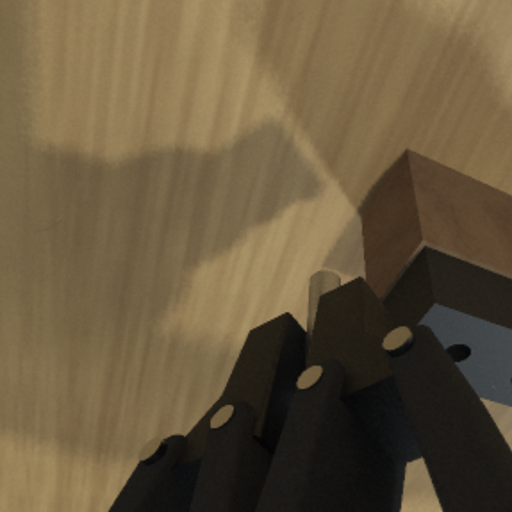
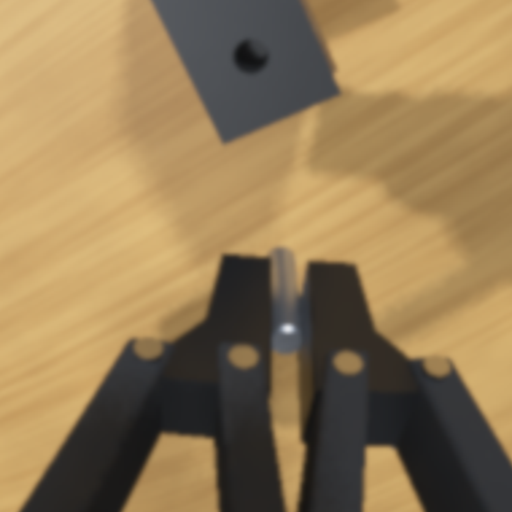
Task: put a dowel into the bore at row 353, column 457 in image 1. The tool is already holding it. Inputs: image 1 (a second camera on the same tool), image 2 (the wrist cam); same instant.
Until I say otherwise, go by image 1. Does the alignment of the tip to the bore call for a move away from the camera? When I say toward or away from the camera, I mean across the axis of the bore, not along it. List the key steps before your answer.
Image 1: tip at [325, 280], bore at [457, 353]
Image 2: tip at [280, 258], bore at [250, 56]
Let g be the gap along the axis, d the offset away from image 1's camera, and s the offset to the right in image 1
s ≈ -28.4 mm
In image 1 it looks -20.2 mm out along the axis: 0.78 g + 0.62 d + 0.07 s = -20.2
In image 2 it looks 43.7 mm out along the axis: 0.24 g - 0.84 d - 0.49 s = 43.7
Solving: g = 3.9 mm, d = -34.3 mm
Answer: yes

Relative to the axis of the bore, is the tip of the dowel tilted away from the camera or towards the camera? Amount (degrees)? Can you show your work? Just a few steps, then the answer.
If it were straight, the dowel would be seen about 44° from end-on
It's seen about 43° from end-on
Its tail end leans 44 - 43 = 1° towards the camera, so its tip points away from the camera
Answer: away, 1°
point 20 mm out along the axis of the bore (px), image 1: [470, 419]
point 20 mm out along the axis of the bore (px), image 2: [250, 84]
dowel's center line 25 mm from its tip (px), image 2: [285, 328]
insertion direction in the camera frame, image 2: [0.01, -0.31, 0.95]
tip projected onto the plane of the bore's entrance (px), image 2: [279, 249]
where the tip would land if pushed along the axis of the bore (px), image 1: [325, 267]
